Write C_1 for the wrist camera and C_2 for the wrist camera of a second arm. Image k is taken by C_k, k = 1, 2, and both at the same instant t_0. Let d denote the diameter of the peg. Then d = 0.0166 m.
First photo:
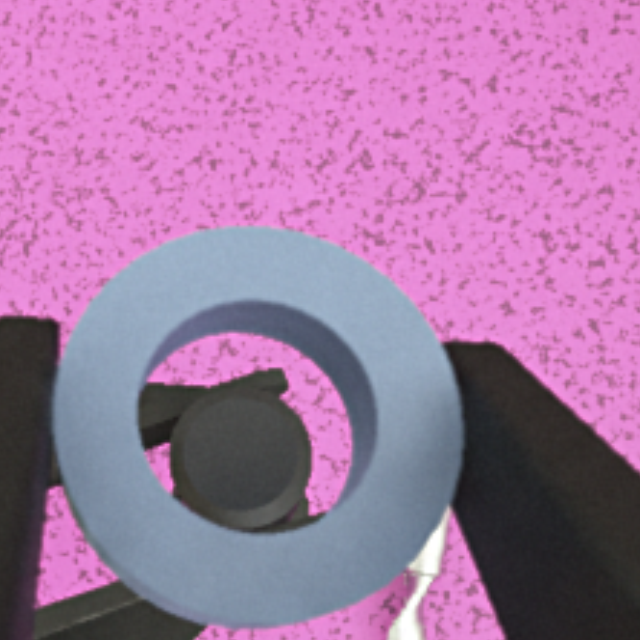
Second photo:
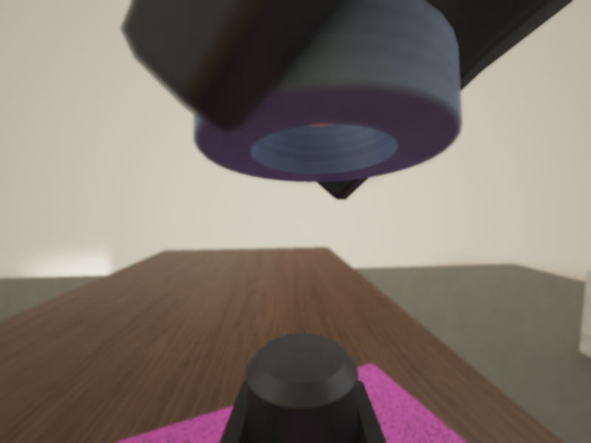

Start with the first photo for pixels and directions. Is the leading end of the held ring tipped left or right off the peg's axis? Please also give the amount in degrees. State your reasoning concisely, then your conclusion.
Leading end at (241, 437)
10 mm back along its center line: (260, 408)
If it were straight, that would be at (241, 414)
The difference has a component of 18.9 px right
At about 13.0 px/mm, that's 18.9 / 13.0 = 1.5 mm
Its tail end leans asin(1.5 / 10) = 9° that way, so its leading end points left
Final answer: left, 9°

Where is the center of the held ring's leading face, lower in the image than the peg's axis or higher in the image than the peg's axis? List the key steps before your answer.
Leading end at (241, 437), peg at (240, 453)
Gap along the axis ≈ 28.9 mm
Pushed straight on, it lands at (239, 484)
Its miss has a component of 30.2 px down in the image
Scale that way ≈ 8.77 px/mm
Offset = 30.2 / 8.77 = 3.4 mm
Final answer: lower

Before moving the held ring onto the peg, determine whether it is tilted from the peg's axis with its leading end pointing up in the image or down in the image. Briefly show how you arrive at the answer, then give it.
Leading end at (241, 437)
10 mm back along its center line: (260, 408)
If it were straight, that would be at (241, 414)
The difference has a component of 6.2 px up in the image
At about 12.62 px/mm, that's 6.2 / 12.62 = 0.5 mm
Its tail end leans asin(0.5 / 10) = 3° that way, so its leading end points down in the image
Final answer: down
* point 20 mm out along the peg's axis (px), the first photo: (241, 419)
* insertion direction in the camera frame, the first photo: [0.15, 0.24, 0.96]
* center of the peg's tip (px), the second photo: (301, 353)
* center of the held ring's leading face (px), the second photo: (322, 155)
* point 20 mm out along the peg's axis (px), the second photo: (299, 220)
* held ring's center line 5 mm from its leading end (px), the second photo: (322, 119)
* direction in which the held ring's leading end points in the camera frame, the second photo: [0.01, 1.00, -0.06]
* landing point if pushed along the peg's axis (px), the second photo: (323, 358)

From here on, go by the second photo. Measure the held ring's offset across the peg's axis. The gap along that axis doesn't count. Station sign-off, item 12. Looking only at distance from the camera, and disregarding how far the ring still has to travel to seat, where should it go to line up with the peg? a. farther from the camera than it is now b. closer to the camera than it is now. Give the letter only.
a

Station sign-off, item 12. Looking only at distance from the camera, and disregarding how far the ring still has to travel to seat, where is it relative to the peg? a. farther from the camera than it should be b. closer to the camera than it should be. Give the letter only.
b
